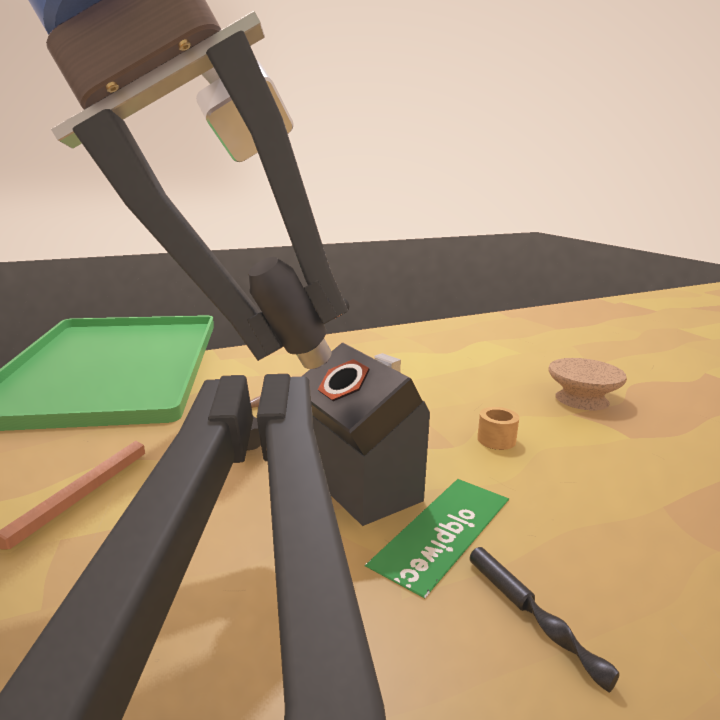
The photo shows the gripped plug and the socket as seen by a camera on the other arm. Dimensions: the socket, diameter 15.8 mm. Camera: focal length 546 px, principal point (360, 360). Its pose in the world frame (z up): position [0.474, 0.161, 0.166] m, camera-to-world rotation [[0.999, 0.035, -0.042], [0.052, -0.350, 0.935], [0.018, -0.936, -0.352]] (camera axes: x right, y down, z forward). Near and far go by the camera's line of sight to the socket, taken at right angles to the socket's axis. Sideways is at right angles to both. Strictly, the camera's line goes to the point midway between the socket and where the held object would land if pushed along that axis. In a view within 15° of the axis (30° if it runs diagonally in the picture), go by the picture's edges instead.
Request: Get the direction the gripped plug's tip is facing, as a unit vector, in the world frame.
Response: [0.38, 0.30, -0.87]
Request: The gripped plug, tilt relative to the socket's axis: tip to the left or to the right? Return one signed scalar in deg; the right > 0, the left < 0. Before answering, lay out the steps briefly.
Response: Tip at (318, 361)
50 mm back along its center line: (267, 274)
If it were straight, that would be at (265, 274)
The difference has a component of 2.5 px to the right
At about 2.41 px/mm, that's 2.5 / 2.41 = 1.0 mm
Its tail end leans asin(1.0 / 50) = 1° that way, so its tip points to the left
Answer: -1
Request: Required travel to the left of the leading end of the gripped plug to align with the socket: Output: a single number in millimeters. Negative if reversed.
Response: -5.5
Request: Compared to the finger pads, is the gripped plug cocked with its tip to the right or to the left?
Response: Left
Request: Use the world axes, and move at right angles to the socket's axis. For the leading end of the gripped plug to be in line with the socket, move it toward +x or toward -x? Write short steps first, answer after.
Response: Move to the right ≈ 5.5 mm, along [0.83, 0.28, 0.48]
Move away from the viewer ≈ 1.6 mm, along [-0.38, 0.91, 0.14]
x: 5.5 × 0.83 + 1.6 × -0.38 = 4.0 mm
Answer: +x
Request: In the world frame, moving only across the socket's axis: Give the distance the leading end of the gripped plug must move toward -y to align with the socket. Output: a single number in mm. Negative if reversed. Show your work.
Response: Move to the right ≈ 5.5 mm, along [0.83, 0.28, 0.48]
Move away from the viewer ≈ 1.6 mm, along [-0.38, 0.91, 0.14]
y: 5.5 × 0.28 + 1.6 × 0.91 = 3.0 mm
Answer: -3.0
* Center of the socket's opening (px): (343, 378)
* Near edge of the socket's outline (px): (348, 386)
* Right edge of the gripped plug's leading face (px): (328, 355)
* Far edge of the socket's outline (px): (338, 370)
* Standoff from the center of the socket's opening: 16.8 mm
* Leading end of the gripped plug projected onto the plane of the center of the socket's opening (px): (334, 386)
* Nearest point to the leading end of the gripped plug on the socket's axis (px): (328, 353)
